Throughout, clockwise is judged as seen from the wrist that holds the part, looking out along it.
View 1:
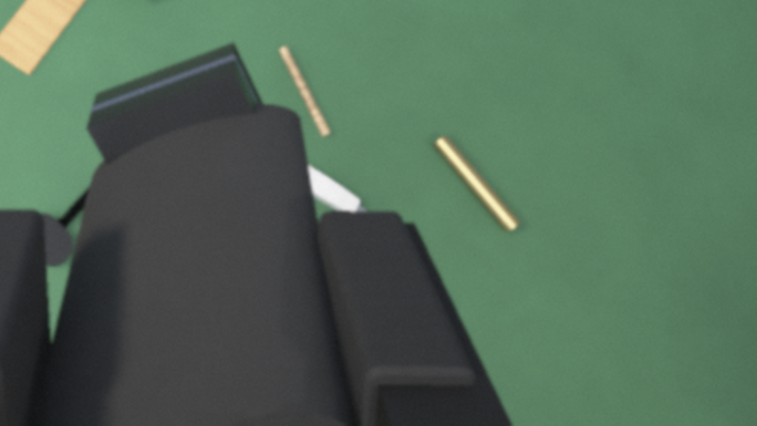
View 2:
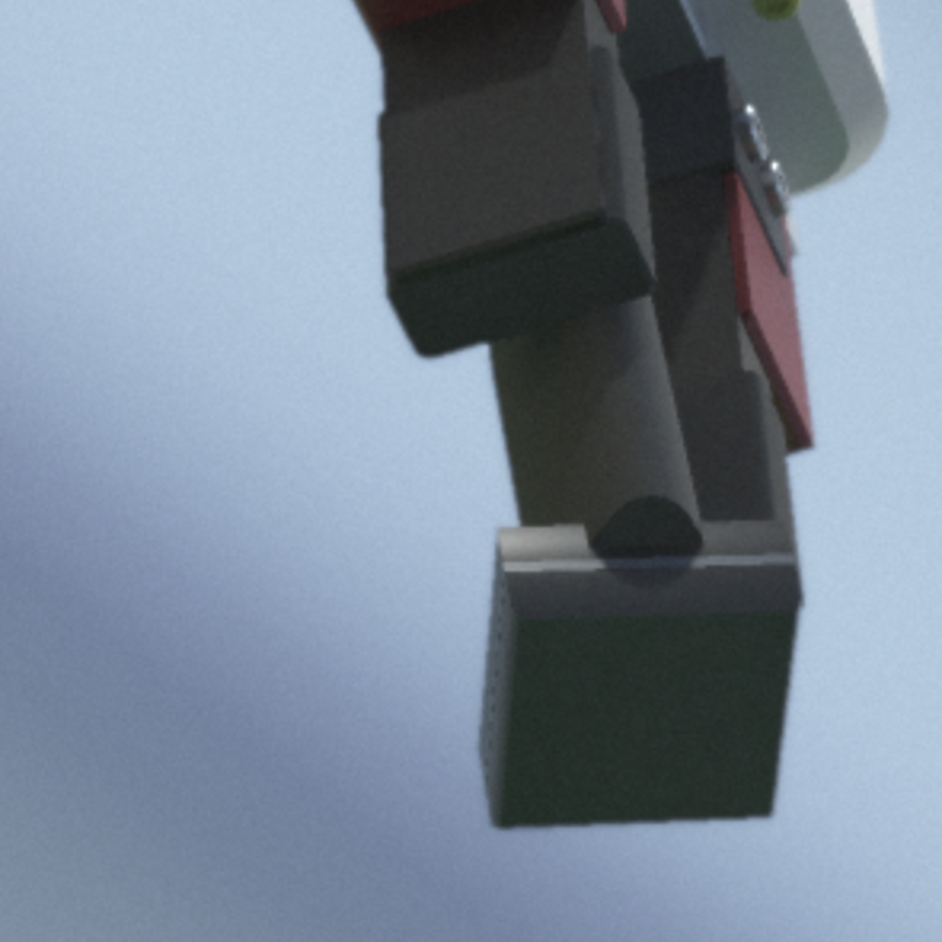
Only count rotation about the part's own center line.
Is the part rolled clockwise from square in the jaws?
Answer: no
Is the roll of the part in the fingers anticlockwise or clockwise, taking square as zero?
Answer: anticlockwise
